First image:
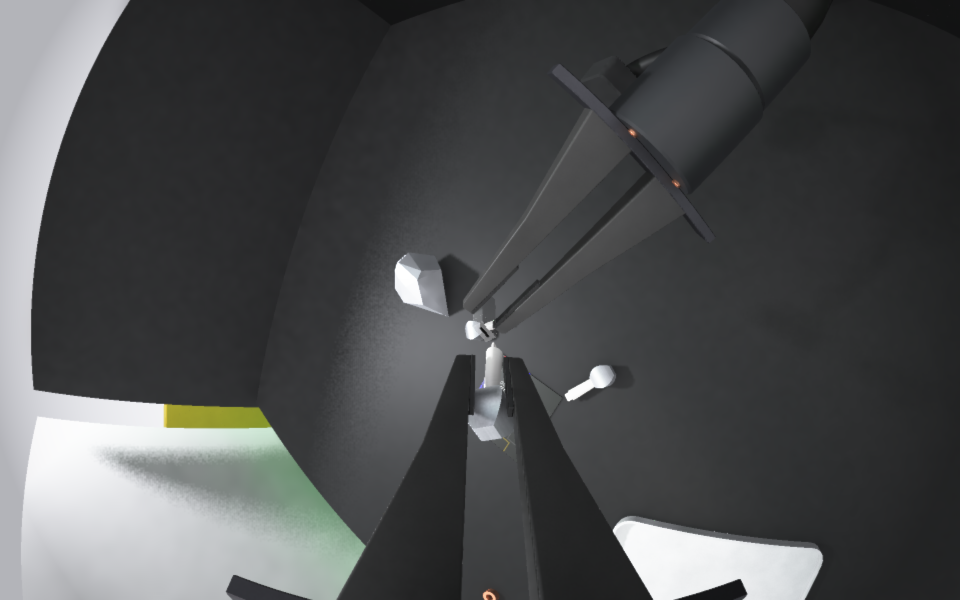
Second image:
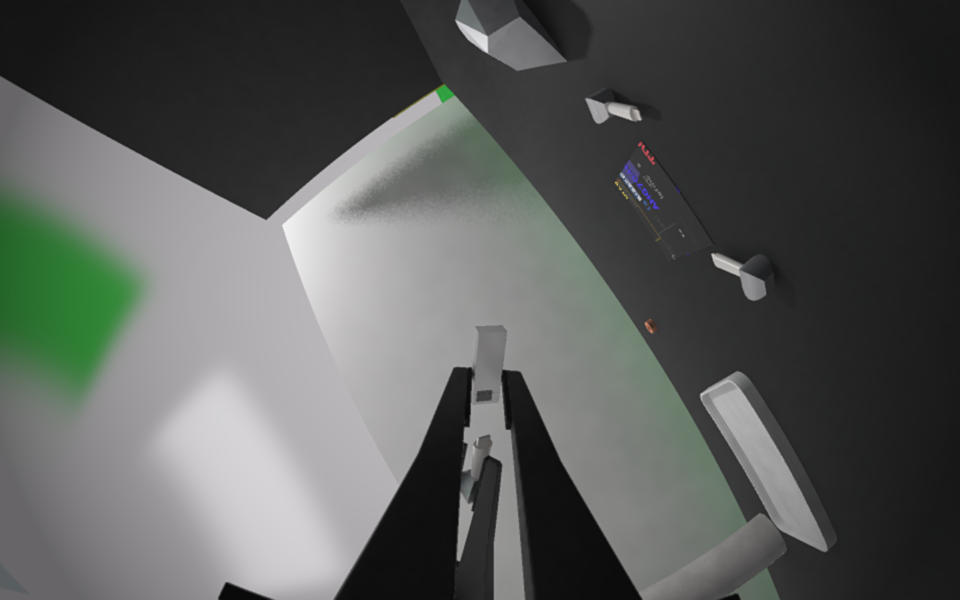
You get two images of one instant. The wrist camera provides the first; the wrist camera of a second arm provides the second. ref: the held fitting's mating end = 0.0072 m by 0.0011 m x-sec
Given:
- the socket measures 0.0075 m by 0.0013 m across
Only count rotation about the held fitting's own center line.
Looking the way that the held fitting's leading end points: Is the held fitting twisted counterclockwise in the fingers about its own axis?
Yes
